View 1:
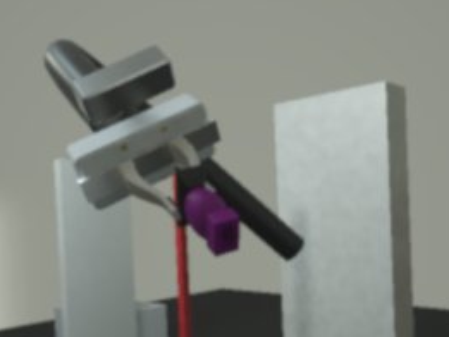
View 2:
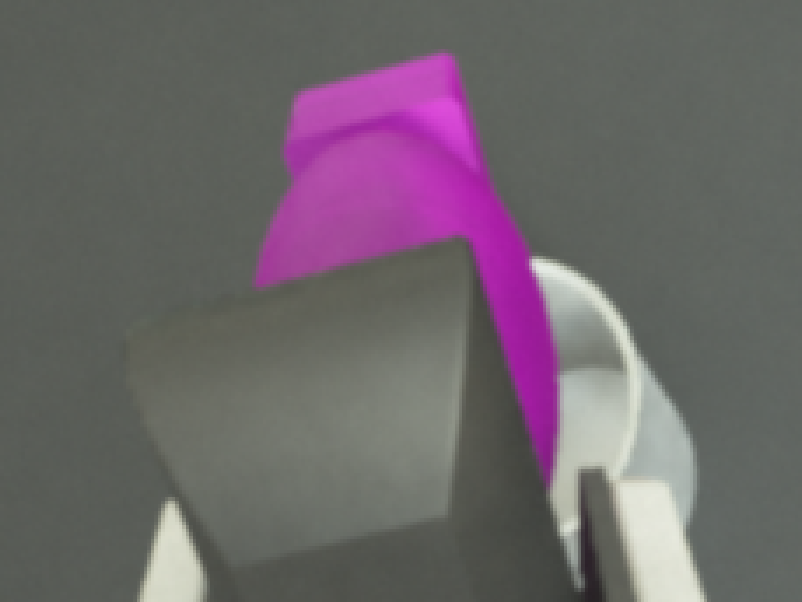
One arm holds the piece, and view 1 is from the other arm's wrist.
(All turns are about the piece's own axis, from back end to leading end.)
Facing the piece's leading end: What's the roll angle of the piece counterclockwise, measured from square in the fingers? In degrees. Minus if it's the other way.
-14
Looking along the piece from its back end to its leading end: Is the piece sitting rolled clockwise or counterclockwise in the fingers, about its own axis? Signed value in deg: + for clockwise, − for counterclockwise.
-14
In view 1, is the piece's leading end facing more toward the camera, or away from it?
toward
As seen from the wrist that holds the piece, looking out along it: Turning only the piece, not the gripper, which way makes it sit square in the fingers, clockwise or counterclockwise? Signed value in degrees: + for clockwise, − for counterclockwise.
14
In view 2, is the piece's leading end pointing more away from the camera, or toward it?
away
